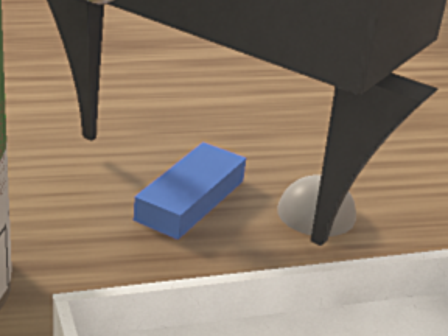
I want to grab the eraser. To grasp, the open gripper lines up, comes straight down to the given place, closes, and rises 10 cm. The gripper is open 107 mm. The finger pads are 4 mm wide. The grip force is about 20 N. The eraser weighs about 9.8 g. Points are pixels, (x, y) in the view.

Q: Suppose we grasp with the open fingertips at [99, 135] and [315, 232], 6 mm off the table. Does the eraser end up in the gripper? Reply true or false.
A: true
